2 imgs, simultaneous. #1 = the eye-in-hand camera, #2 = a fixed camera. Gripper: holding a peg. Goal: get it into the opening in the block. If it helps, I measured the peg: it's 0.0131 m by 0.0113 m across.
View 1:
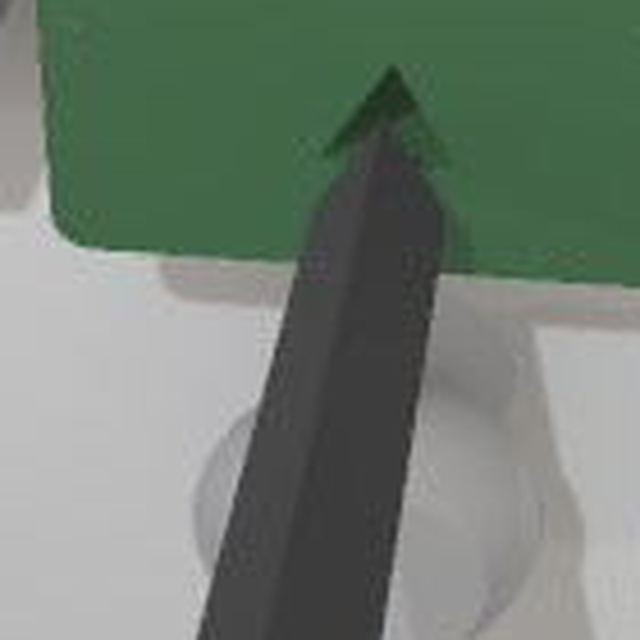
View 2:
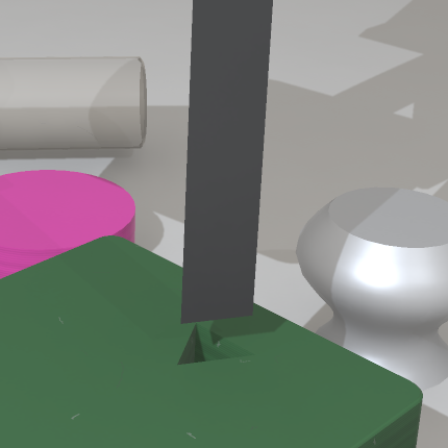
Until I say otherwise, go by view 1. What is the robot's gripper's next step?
It's lined up and straight, so guide it straight in.
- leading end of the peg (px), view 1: (381, 179)
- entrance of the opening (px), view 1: (390, 132)
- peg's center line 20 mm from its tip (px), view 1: (351, 321)
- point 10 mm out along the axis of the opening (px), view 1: (376, 193)
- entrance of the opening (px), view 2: (209, 347)
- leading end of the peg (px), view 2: (210, 308)
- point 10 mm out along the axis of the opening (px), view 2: (211, 298)
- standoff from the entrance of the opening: 7.9 mm
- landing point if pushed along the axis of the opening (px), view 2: (208, 346)
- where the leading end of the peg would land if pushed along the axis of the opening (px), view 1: (392, 132)
